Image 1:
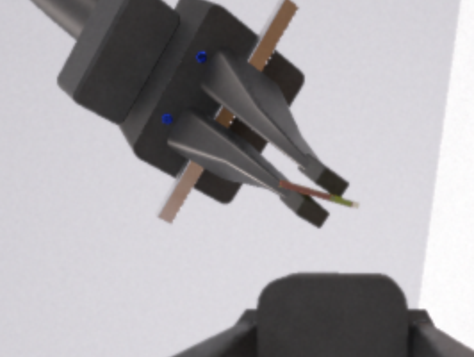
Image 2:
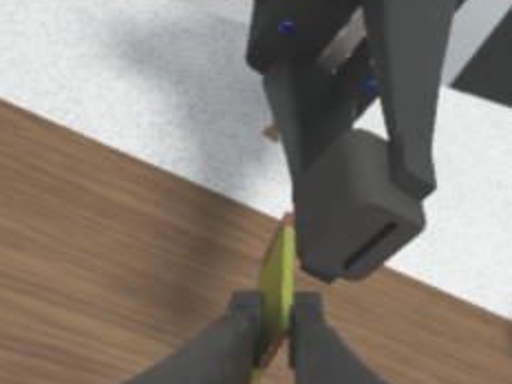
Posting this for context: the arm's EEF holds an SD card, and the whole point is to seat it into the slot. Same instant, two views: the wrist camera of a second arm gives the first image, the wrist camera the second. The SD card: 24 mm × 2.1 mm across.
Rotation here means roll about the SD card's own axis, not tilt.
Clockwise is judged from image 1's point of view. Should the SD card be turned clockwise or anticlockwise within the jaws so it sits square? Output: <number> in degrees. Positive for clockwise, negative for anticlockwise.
18
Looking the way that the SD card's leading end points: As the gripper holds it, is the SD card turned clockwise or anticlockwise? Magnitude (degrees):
18° clockwise
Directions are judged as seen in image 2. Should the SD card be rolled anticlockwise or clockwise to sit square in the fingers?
anticlockwise
